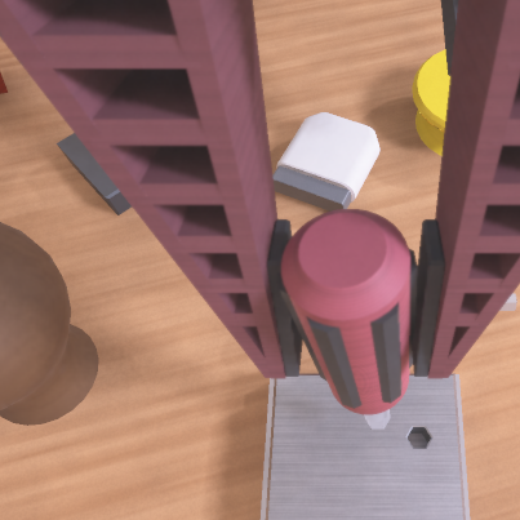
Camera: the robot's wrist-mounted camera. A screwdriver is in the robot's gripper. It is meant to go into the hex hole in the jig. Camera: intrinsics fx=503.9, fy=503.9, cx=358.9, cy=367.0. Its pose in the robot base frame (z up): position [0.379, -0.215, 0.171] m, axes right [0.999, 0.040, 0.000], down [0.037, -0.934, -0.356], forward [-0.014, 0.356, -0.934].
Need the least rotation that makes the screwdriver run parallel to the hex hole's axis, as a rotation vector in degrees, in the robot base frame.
[0, 5, 0]

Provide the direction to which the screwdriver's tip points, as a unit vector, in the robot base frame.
[0.09, 0.00, -1.00]

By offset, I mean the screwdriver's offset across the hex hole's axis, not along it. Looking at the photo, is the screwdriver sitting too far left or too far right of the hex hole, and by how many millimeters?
Too far left, 13 mm

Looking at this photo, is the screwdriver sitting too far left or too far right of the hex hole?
It's sitting too far left.

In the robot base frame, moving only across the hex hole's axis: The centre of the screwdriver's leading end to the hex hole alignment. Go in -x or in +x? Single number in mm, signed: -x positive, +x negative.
-14
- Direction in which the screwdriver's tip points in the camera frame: [0.09, 0.36, 0.93]
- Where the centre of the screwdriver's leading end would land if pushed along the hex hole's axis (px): (376, 432)

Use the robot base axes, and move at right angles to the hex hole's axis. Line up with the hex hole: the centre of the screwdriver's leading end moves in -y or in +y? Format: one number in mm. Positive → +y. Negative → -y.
-1

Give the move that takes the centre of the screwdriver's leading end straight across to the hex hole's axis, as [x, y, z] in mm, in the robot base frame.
[13.5, -0.9, 0.0]

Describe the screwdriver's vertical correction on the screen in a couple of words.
Move it down

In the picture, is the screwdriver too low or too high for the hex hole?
It's too high in the picture.
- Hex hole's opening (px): (419, 437)
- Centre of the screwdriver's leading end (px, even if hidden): (377, 418)
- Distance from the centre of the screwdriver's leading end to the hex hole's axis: 14 mm
